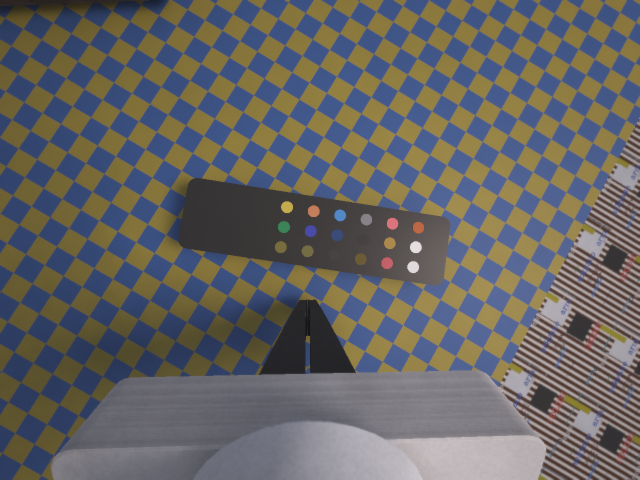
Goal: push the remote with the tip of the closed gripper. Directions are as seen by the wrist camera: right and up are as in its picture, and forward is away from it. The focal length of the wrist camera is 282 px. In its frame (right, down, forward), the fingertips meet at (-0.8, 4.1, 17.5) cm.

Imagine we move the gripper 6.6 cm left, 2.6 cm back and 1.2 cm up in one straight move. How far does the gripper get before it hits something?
All the way

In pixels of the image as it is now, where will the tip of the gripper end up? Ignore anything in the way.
(181, 294)

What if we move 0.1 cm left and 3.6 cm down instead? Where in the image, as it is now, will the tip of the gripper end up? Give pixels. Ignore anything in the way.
(306, 363)
